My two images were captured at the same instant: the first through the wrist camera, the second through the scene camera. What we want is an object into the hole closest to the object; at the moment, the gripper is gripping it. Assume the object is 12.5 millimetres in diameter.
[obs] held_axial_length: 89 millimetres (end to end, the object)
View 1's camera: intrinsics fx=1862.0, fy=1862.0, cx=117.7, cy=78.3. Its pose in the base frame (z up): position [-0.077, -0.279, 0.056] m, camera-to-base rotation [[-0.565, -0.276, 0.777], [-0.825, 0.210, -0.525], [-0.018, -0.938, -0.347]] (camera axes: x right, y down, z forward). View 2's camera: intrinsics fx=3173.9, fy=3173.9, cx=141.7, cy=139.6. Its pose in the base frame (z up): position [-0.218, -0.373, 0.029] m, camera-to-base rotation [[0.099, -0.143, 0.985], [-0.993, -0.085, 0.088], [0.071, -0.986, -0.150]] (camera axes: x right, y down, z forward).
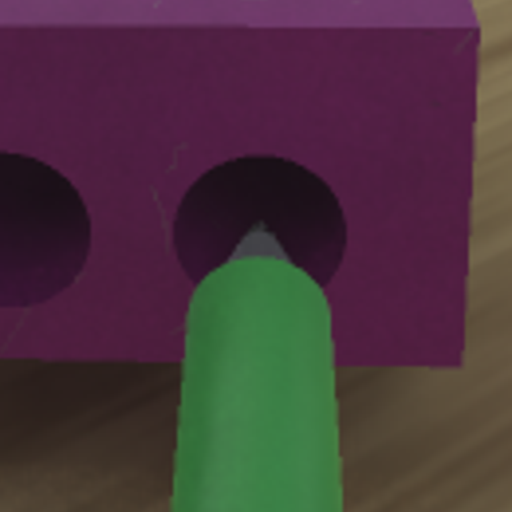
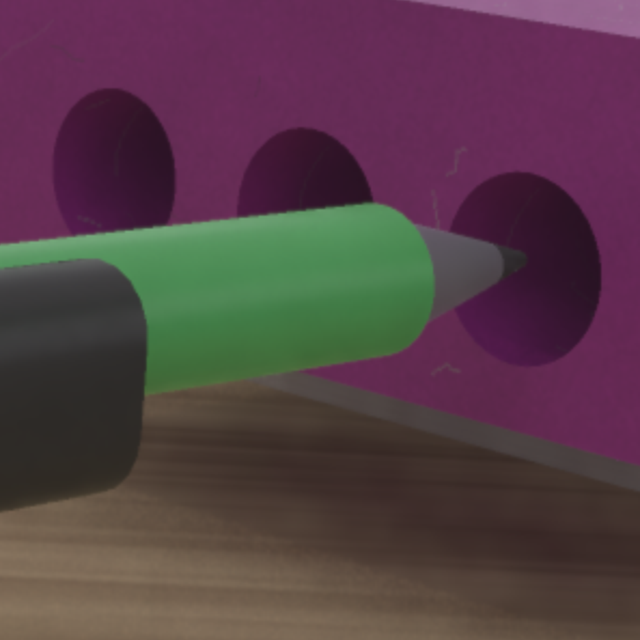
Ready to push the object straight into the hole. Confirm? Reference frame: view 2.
Yes. It's lined up and straight, so push it straight in.
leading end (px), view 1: [259, 227]
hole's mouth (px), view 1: [259, 235]
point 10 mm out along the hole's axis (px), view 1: [259, 281]
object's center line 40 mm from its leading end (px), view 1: [257, 446]
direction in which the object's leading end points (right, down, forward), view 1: [0.07, -0.35, 0.93]
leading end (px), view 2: [521, 259]
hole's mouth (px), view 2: [521, 269]
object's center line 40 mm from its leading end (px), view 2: [203, 303]
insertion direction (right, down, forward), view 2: [0.70, -0.06, 0.71]
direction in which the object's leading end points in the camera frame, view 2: [0.70, -0.06, 0.71]
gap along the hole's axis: 0.2 mm
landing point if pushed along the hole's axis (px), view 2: [522, 259]
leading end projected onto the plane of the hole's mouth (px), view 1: [259, 226]
